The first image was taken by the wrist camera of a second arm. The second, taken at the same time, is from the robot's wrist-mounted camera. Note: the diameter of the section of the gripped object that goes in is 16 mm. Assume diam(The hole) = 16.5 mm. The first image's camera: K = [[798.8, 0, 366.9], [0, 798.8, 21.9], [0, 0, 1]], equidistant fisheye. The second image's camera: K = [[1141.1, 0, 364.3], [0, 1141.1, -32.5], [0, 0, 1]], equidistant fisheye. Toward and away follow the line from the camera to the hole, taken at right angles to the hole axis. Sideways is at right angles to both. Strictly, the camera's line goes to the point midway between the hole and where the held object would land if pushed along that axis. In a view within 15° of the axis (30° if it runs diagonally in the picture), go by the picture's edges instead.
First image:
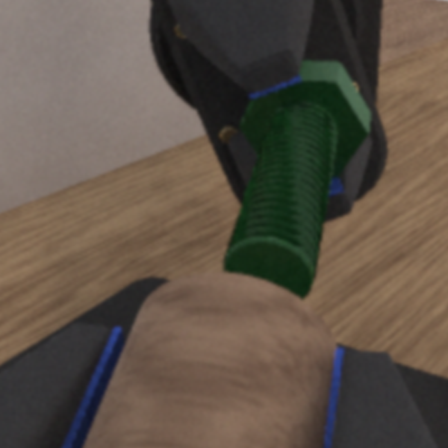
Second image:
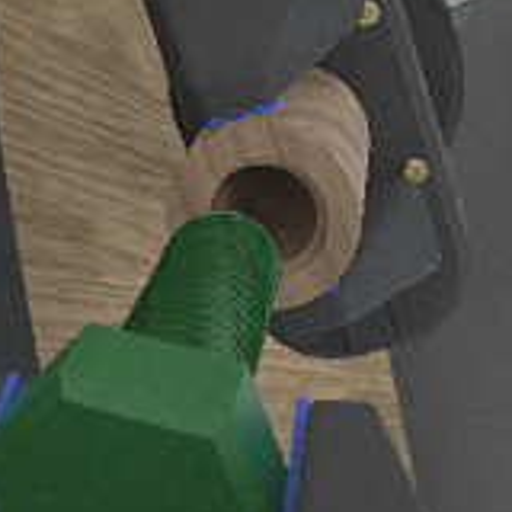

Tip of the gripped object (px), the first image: x=267, y=276
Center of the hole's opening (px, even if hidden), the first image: x=235, y=350
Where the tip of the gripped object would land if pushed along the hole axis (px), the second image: x=244, y=214
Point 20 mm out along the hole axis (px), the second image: x=244, y=268

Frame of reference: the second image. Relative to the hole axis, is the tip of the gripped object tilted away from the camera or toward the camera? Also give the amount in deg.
0 degrees
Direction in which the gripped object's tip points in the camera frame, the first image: [-0.05, 0.36, -0.93]

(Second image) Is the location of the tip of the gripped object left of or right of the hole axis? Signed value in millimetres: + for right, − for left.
-3

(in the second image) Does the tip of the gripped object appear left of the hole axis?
Yes
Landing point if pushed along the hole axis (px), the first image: x=246, y=362
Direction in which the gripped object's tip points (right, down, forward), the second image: [0.03, -0.11, 0.99]
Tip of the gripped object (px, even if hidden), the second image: x=224, y=263
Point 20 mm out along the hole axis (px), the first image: x=257, y=266
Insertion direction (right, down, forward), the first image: [-0.05, 0.36, -0.93]
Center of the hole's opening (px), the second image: x=262, y=219
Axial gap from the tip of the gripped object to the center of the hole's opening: 20 mm

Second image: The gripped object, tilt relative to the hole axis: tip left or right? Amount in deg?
0 degrees
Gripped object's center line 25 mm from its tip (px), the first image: x=287, y=194

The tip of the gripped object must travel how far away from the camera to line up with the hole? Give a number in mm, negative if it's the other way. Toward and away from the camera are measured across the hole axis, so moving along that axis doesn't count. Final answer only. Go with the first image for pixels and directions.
-2

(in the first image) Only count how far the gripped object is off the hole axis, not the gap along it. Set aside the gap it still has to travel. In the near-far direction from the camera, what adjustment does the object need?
Move it nearer the camera.
